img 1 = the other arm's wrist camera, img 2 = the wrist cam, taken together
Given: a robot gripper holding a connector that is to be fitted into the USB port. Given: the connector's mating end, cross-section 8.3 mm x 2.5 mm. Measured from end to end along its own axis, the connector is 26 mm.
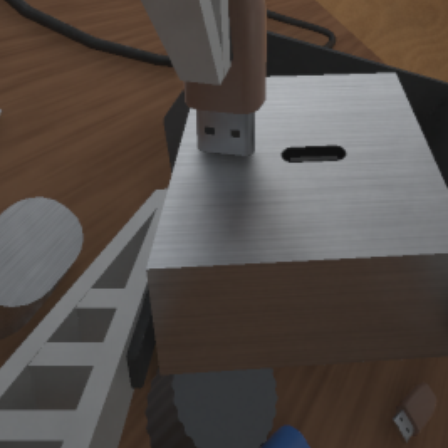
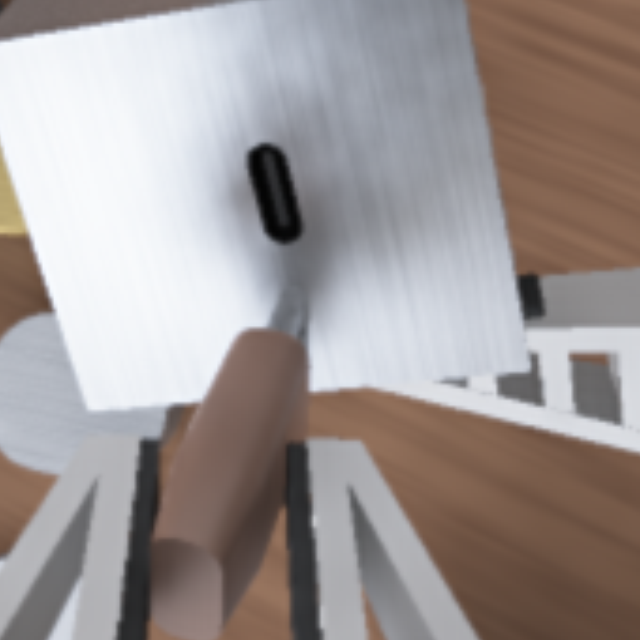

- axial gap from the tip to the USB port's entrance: 0.4 mm
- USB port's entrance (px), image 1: (313, 153)
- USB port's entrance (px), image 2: (274, 194)
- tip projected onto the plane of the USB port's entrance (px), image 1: (225, 152)
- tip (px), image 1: (225, 150)

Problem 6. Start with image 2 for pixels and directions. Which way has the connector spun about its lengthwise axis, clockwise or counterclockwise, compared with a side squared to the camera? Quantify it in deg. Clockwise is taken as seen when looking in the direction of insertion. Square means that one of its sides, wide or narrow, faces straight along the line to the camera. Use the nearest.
16° counterclockwise
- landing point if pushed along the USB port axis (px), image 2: (295, 324)

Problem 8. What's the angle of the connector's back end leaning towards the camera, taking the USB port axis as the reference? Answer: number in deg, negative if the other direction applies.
-2

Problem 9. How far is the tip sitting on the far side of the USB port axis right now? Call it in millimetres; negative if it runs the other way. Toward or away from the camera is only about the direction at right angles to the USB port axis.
11.7

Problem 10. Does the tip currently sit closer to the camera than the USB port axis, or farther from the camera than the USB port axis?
farther
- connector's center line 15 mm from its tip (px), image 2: (239, 459)
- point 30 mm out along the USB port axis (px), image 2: (213, 484)

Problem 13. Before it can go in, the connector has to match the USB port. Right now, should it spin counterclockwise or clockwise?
counterclockwise

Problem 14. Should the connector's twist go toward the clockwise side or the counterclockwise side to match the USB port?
counterclockwise
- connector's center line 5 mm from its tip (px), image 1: (225, 116)
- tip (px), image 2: (295, 327)
